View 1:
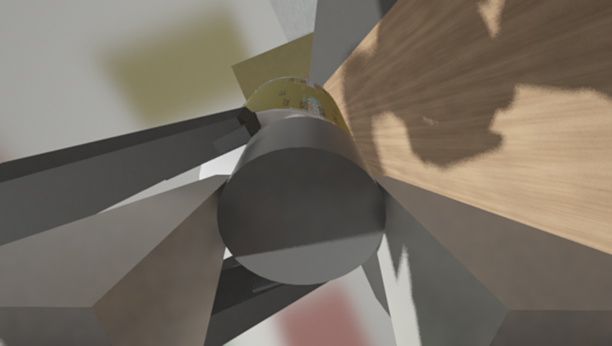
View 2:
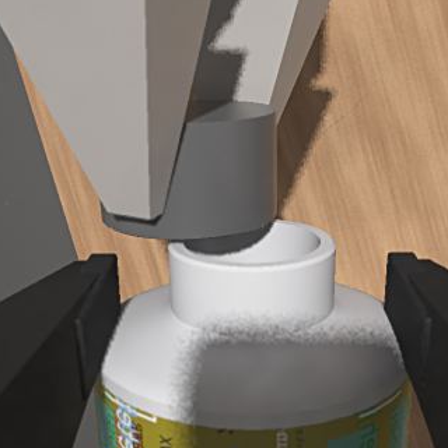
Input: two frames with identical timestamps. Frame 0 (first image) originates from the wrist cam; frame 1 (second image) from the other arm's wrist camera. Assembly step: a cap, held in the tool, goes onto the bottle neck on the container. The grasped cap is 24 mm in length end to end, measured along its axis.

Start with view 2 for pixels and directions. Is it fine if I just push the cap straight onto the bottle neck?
Not yet. Shift the cap 13.5 mm right and 15.7 mm closer to the camera. Then push it straight on.
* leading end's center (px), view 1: (302, 178)
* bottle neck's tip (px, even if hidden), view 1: (280, 224)
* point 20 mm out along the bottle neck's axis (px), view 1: (275, 268)
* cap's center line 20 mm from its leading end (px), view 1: (301, 216)
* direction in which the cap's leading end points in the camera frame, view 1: [0.00, -0.45, 0.90]
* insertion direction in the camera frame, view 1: [0.00, -0.45, 0.89]
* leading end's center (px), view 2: (189, 214)
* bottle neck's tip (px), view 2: (251, 240)
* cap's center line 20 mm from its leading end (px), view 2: (186, 126)
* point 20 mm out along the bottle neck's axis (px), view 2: (251, 145)
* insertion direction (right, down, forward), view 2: [0.01, 0.94, 0.33]
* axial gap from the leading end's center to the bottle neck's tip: 1.6 mm
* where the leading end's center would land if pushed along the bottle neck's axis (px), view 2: (190, 221)
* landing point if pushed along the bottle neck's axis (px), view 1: (302, 175)
